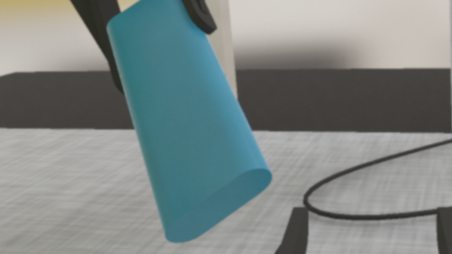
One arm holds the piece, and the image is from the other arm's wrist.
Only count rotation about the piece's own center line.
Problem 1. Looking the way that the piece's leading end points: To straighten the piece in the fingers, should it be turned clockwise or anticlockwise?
clockwise
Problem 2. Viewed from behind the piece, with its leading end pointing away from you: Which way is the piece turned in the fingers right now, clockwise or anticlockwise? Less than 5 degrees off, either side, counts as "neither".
anticlockwise
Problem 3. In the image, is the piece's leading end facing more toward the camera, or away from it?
toward
